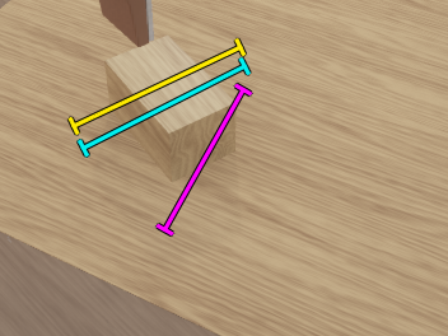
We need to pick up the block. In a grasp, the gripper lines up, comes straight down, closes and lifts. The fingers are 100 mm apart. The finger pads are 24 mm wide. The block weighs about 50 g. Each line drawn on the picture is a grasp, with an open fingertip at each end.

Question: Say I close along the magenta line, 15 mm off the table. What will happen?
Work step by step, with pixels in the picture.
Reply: Open fingertips: [164, 229] and [243, 89]
Way in: clear.
The fingers overlap it by 19 mm from their tips.
They meet a corner or a slope.
That's too steep for friction to hold.
Answer: It slips out as the fingers close.
